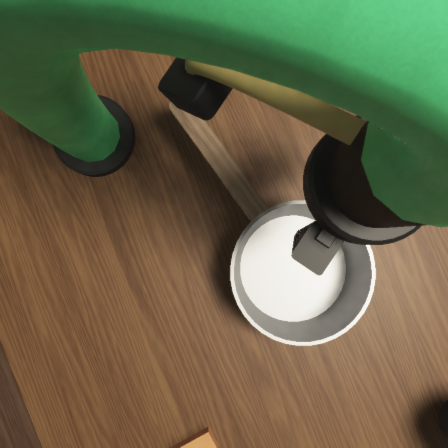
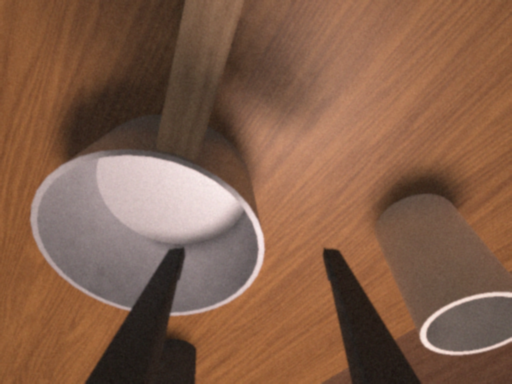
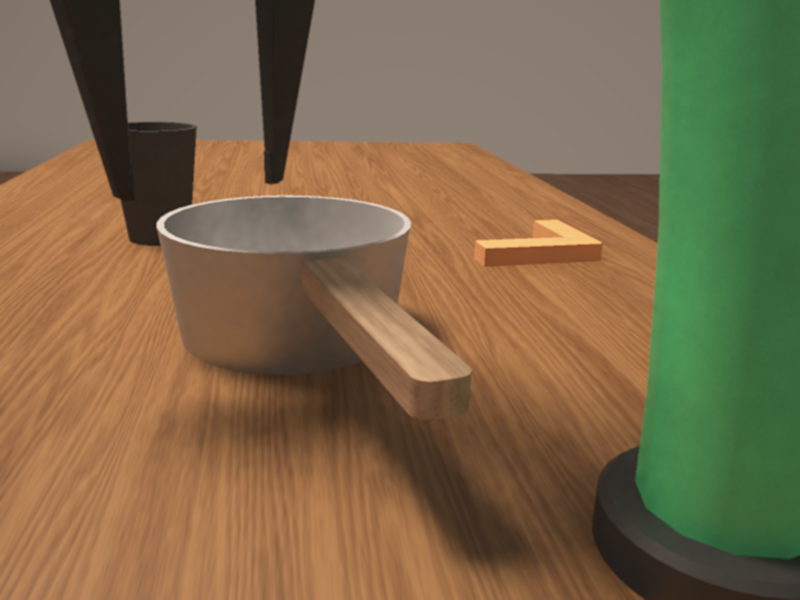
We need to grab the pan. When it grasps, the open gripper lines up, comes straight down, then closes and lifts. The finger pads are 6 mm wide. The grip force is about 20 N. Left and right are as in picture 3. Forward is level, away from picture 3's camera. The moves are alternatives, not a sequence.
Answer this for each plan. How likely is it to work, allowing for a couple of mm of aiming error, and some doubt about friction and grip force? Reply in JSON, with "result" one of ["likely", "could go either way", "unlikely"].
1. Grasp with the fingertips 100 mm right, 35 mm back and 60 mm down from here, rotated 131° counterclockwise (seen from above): {"result": "unlikely"}
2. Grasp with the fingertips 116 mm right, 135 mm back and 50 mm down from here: {"result": "unlikely"}
